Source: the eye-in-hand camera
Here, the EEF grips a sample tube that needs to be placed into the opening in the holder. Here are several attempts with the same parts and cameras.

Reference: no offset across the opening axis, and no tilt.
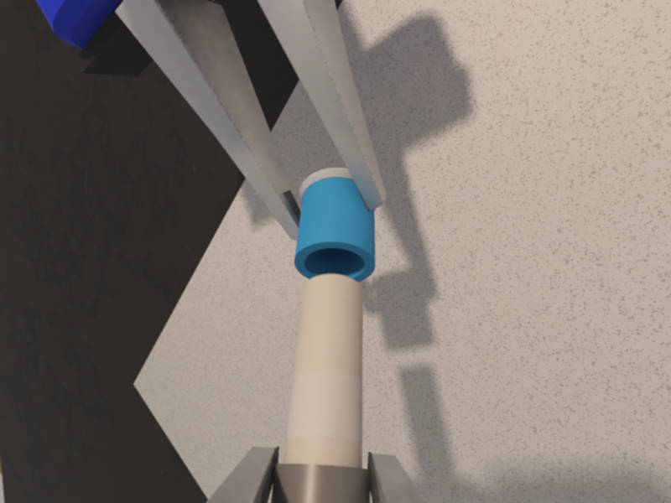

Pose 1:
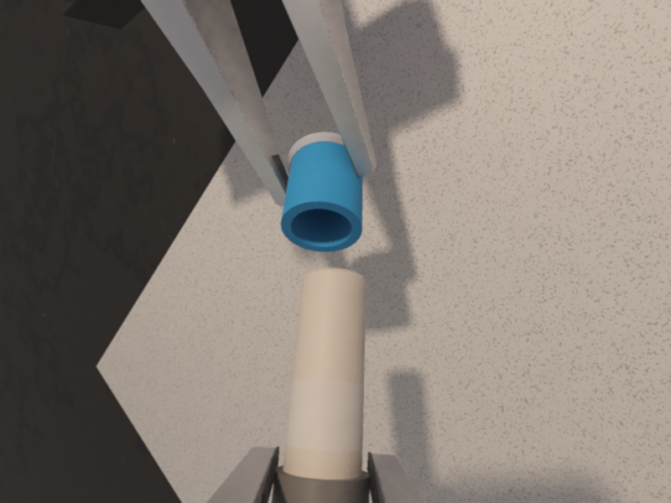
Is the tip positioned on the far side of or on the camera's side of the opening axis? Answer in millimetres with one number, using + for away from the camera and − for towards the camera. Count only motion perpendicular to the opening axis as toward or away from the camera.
-1.8
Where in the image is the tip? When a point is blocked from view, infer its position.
(334, 278)
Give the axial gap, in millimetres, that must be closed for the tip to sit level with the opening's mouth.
18.6 mm

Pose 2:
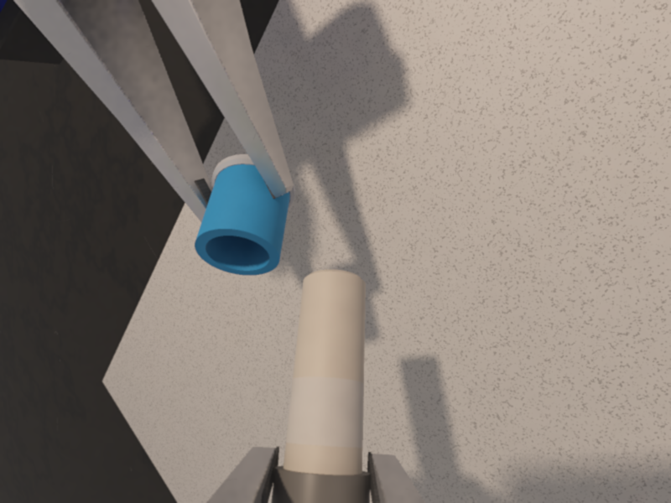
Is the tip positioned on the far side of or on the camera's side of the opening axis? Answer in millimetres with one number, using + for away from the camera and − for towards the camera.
-6.9
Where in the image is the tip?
(334, 281)
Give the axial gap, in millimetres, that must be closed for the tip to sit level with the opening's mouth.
8.6 mm

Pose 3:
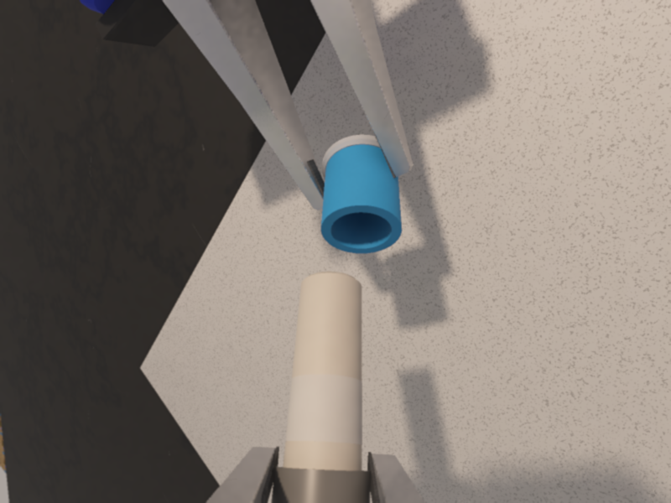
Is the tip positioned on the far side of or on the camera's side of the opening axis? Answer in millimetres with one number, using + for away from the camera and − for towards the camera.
2.5
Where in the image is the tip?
(331, 284)
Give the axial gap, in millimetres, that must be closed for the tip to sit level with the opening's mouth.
18.1 mm

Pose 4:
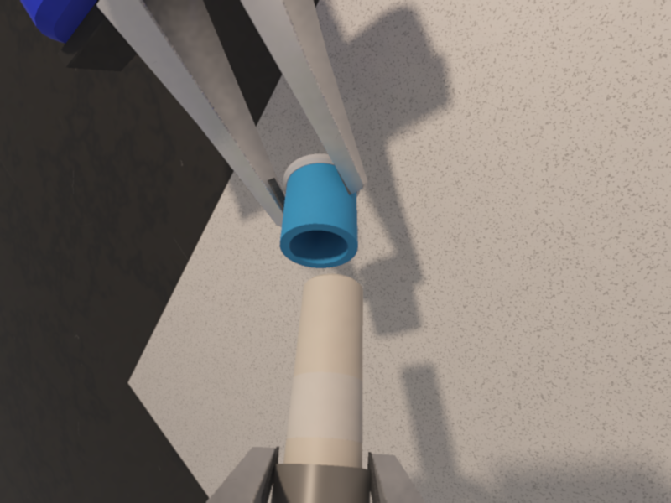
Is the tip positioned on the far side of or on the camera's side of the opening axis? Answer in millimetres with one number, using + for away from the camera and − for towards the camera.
-0.5
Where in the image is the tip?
(333, 287)
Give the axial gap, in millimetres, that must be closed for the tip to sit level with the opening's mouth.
15.0 mm

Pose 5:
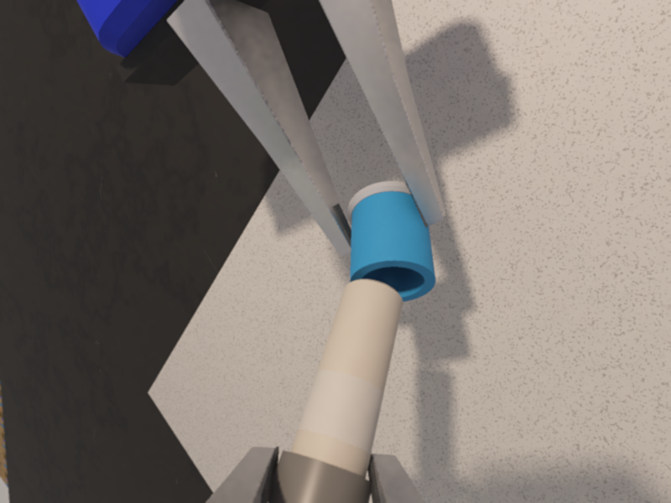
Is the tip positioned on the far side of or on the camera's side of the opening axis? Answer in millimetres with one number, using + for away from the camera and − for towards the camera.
0.9
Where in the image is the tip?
(373, 294)
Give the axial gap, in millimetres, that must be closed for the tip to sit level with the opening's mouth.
3.2 mm
